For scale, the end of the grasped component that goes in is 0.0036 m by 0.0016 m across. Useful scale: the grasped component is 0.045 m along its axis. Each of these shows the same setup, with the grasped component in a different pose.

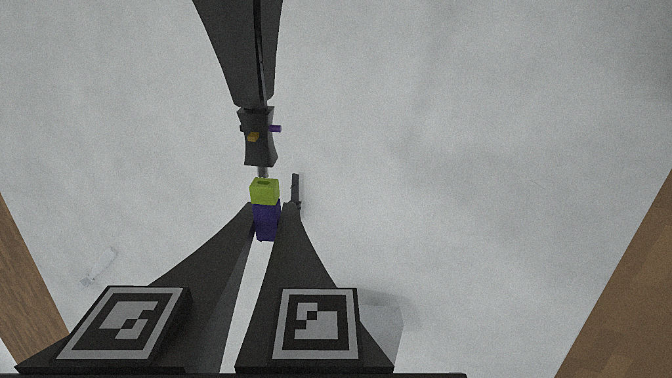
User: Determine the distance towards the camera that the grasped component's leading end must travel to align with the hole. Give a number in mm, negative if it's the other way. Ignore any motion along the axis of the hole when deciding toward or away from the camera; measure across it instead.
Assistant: -0.1
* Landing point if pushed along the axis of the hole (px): [263, 182]

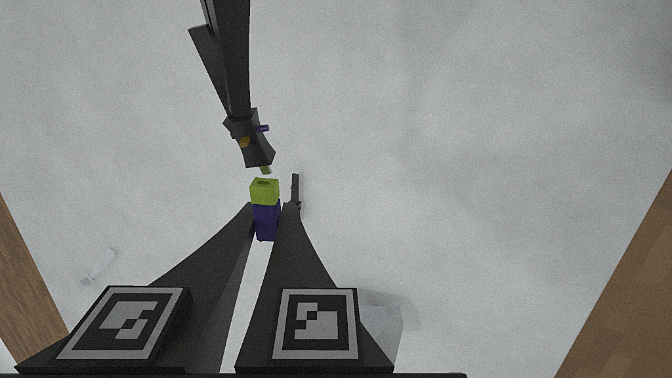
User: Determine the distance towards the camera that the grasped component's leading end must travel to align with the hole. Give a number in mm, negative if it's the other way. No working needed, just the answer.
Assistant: +4.6
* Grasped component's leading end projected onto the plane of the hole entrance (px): [267, 174]

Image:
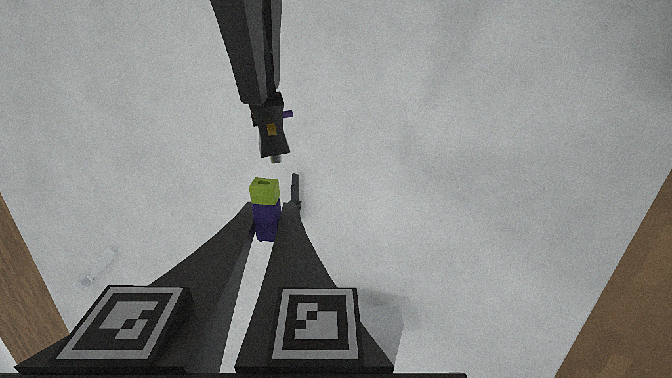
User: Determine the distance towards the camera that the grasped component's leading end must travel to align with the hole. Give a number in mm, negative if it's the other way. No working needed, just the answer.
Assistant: +1.5
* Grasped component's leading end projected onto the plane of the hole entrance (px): [278, 178]

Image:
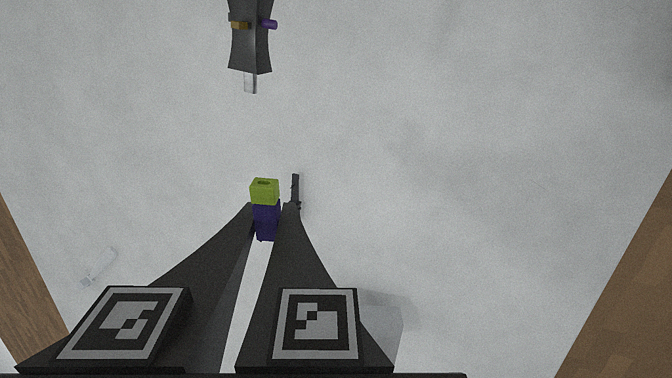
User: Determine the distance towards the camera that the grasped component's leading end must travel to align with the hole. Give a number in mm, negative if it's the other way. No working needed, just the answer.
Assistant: -2.0
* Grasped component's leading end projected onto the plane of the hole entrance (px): [261, 186]

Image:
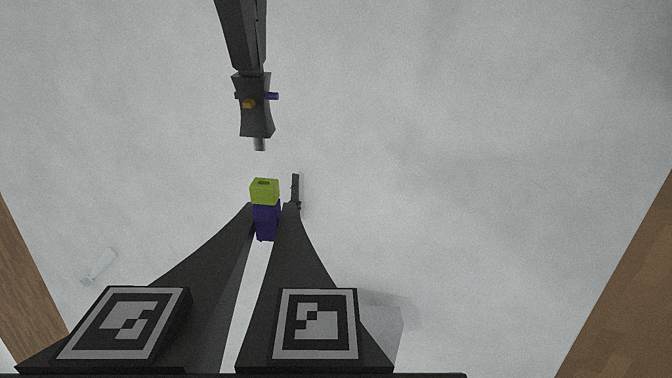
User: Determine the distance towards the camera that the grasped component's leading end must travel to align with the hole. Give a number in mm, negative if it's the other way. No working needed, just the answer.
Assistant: 0.0
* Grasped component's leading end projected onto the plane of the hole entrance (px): [263, 182]

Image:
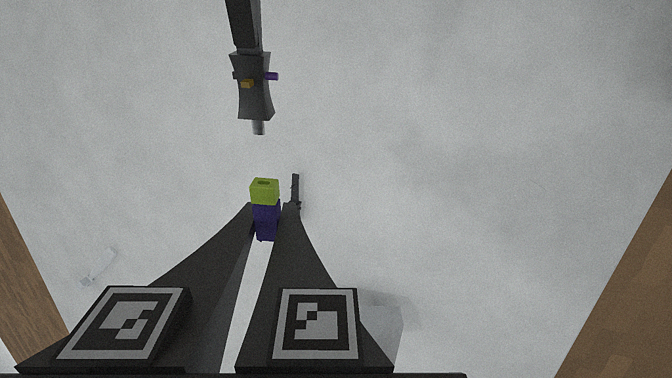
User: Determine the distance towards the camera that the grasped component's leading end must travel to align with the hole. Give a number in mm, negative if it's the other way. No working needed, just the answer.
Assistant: +0.1
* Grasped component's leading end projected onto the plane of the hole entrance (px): [264, 182]

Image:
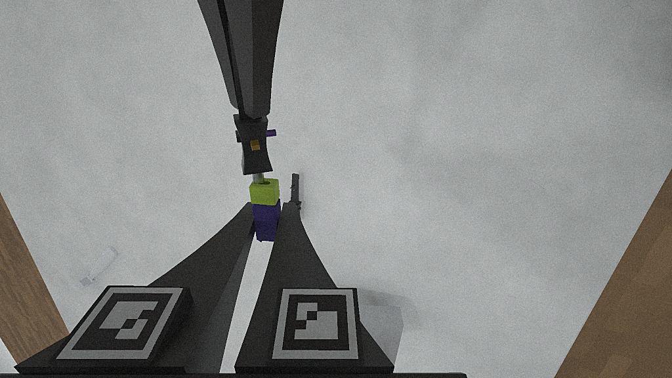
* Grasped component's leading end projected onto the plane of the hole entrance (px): [258, 182]

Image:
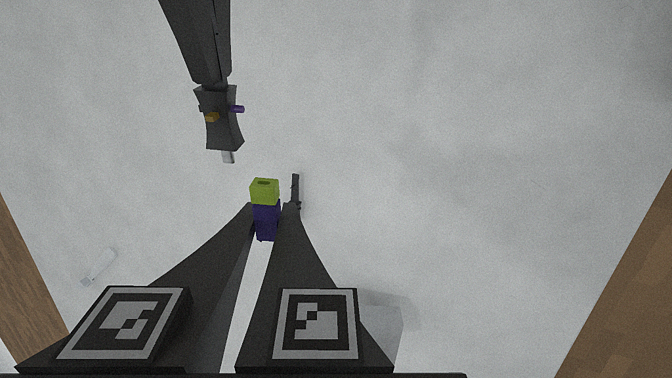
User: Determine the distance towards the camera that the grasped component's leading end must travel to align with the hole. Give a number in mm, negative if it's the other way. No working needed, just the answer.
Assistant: -0.1
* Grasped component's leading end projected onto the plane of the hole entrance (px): [233, 186]
